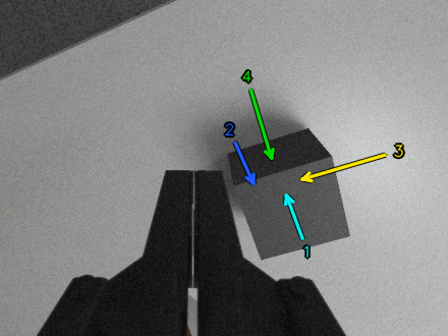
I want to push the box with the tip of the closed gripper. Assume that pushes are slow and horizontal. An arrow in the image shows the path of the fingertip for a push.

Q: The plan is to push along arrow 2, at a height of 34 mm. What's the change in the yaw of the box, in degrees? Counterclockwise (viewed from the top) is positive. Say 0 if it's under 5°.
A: 13
